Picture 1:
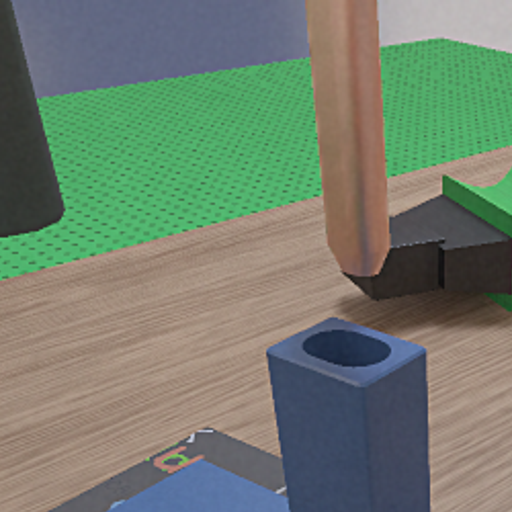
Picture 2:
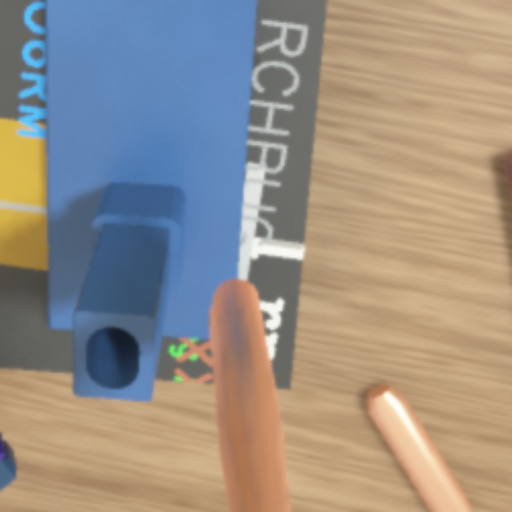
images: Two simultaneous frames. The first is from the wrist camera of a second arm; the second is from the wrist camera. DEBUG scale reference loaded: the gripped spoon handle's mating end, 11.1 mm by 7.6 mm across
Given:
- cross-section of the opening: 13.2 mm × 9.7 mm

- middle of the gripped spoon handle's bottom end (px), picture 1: [360, 271]
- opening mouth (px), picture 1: [346, 347]
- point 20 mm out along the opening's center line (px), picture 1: [333, 198]
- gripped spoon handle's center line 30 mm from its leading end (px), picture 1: [344, 52]
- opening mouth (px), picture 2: [112, 358]
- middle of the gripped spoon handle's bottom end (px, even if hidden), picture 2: [232, 298]
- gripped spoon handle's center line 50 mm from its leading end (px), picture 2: [255, 474]
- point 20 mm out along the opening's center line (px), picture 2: [96, 427]
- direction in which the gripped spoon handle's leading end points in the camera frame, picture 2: [-0.02, -0.31, 0.95]
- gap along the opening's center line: 1 mm
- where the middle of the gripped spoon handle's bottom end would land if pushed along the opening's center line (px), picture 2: [232, 294]
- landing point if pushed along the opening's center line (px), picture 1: [360, 278]
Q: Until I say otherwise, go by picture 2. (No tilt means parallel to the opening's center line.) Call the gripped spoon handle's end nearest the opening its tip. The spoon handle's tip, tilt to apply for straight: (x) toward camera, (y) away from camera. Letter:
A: x
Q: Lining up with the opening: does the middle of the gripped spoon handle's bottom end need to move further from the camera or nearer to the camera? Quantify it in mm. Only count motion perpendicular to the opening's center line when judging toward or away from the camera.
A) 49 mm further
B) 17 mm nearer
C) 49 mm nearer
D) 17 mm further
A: D
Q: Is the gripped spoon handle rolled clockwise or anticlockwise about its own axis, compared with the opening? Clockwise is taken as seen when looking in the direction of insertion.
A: clockwise
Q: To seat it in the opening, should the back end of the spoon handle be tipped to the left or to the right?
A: left
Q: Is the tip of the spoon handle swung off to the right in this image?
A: No.
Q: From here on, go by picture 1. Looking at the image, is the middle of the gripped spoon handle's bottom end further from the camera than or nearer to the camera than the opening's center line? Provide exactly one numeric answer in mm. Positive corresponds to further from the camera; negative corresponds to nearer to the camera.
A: 25
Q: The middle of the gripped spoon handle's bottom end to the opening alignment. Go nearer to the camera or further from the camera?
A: nearer
